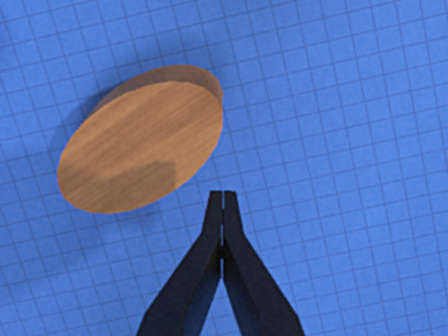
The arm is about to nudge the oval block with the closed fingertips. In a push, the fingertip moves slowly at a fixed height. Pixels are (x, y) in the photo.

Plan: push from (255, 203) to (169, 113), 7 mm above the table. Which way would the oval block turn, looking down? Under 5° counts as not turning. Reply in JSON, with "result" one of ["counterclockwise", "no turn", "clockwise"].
{"result": "counterclockwise"}
